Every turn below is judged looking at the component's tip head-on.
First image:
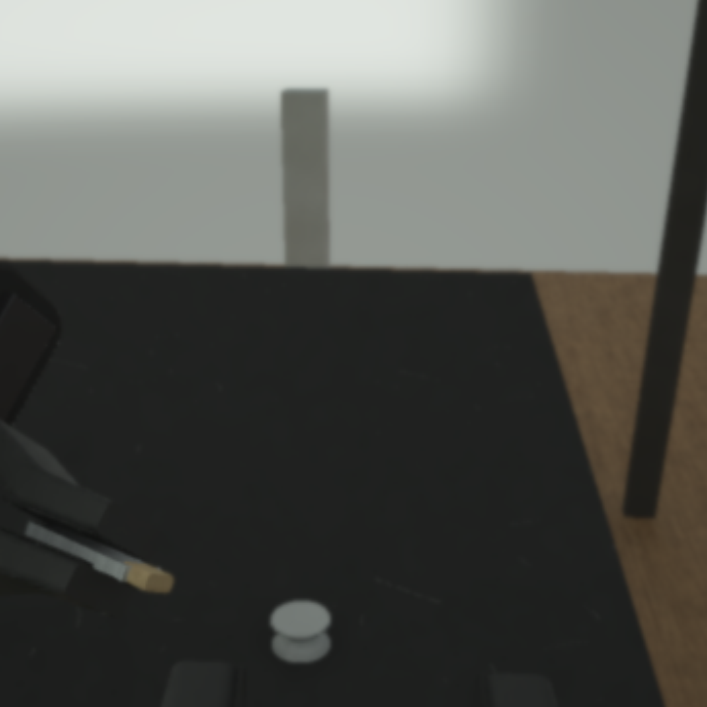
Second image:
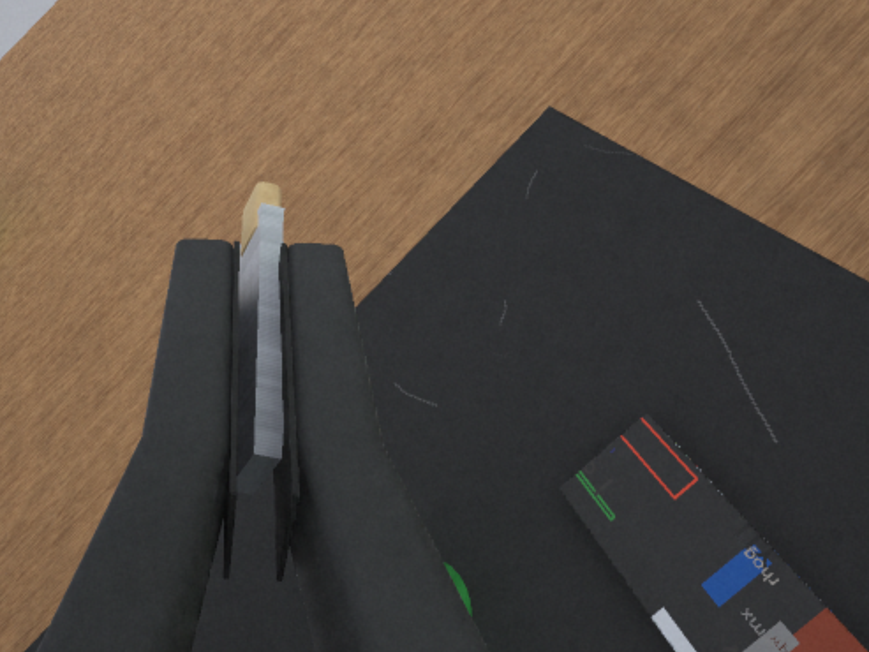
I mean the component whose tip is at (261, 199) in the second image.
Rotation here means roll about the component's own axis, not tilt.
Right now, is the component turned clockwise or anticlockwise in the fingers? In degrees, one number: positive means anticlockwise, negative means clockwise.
14
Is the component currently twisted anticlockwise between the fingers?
yes
